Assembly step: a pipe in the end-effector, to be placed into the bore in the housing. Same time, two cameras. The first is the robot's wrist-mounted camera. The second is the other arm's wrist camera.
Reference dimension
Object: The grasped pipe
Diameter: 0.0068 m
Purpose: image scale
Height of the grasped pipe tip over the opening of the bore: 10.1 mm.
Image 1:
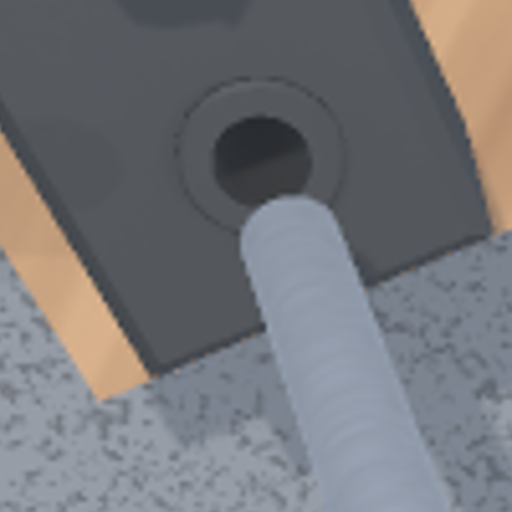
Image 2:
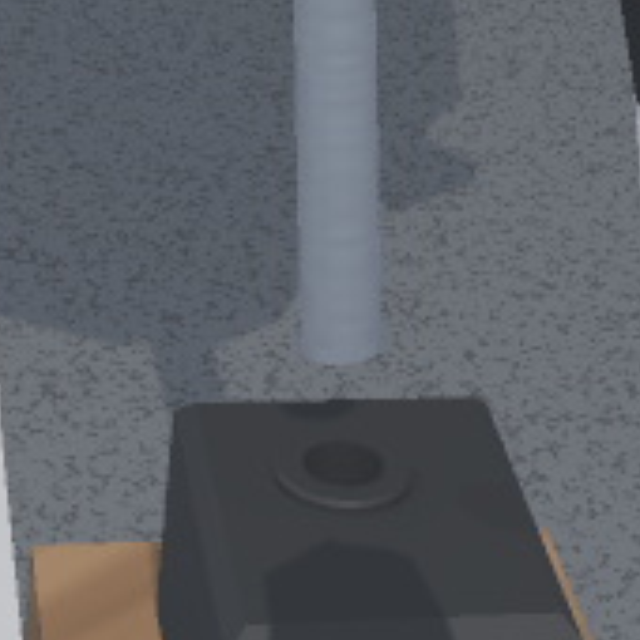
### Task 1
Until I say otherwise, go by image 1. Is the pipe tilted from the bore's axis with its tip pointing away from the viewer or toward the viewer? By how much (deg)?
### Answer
5° toward

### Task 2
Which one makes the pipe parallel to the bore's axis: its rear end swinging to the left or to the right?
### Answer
left

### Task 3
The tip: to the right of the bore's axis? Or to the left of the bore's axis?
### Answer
right

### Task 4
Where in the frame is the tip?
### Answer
(290, 240)

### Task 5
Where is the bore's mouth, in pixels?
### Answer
(261, 163)

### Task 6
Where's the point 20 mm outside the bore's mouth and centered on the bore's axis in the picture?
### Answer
(275, 299)

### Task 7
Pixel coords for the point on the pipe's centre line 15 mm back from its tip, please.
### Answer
(335, 364)

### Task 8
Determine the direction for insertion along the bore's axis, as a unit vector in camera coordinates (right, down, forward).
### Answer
[-0.16, -0.63, 0.76]

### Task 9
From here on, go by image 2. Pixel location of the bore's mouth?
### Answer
(343, 463)

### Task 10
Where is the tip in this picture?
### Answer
(341, 348)

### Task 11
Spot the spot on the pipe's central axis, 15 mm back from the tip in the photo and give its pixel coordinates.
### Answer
(337, 178)

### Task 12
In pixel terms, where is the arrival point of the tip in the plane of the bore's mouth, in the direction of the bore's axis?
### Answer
(329, 454)

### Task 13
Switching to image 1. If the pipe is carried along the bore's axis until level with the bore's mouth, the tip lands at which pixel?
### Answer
(283, 175)
